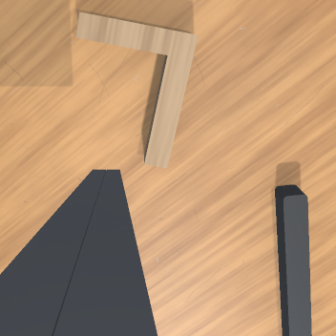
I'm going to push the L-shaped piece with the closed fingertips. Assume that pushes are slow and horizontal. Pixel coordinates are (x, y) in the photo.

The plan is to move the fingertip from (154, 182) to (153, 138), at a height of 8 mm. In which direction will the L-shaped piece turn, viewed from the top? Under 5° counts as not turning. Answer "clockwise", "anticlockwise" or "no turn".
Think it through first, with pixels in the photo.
In the photo, it goes mostly up.
The center of mass is at (151, 74).
The push's line passes through the center of mass.
Pushing up, through the center of mass, slides it with almost no turn.
Answer: no turn
